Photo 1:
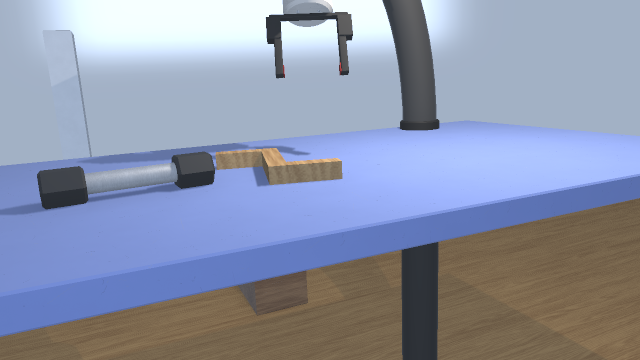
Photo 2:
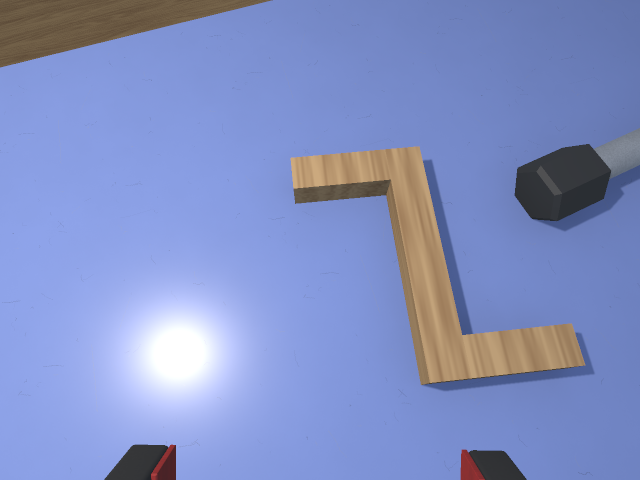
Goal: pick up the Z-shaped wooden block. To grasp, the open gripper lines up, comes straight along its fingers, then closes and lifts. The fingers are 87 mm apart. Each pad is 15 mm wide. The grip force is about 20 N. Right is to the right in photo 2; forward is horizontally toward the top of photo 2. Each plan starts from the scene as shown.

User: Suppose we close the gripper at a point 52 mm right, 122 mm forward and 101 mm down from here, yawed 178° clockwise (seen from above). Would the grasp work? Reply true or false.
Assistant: false

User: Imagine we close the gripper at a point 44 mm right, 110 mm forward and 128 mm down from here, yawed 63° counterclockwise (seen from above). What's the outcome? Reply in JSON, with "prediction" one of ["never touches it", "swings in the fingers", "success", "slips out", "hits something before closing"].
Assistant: {"prediction": "hits something before closing"}

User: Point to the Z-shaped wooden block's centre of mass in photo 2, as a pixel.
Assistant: (420, 257)

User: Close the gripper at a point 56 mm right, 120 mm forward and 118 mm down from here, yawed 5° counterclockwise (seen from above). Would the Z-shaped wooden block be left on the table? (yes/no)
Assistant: no

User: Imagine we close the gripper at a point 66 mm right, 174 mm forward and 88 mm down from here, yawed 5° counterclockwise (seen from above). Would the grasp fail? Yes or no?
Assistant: Yes

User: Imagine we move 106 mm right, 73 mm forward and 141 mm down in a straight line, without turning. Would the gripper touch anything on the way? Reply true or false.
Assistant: true
